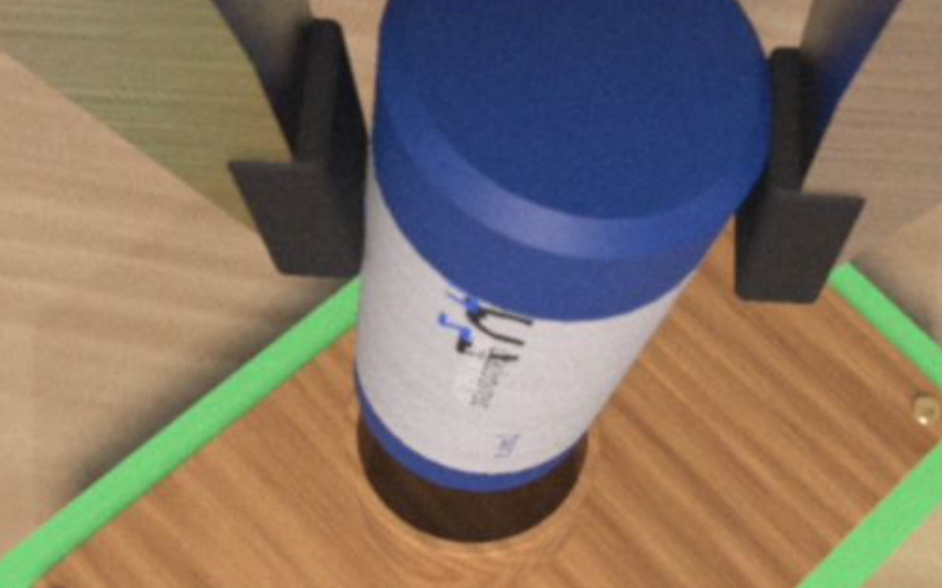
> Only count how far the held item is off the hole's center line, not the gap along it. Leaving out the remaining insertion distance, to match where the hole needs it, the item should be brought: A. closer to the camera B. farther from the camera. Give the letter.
A
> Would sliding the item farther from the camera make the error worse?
Yes
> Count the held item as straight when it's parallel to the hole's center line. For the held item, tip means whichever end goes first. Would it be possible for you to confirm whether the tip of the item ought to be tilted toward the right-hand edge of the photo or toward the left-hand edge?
It ought to be tilted toward the right-hand edge.
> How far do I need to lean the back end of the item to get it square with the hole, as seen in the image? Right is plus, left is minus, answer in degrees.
-7°
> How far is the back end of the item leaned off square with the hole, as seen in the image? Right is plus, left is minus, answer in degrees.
7°
